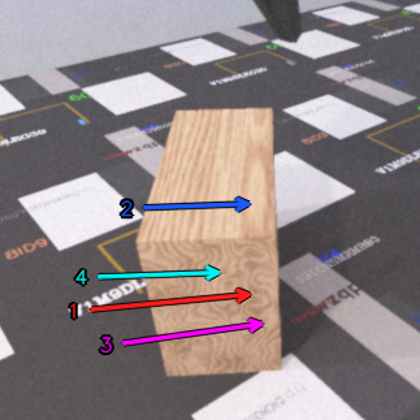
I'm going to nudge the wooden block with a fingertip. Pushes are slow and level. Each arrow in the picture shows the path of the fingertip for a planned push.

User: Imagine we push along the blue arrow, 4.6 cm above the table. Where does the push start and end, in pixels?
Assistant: From (144, 207) to (247, 203)

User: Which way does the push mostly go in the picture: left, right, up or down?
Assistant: right

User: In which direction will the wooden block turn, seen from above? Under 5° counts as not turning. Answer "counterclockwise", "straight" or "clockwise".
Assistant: clockwise
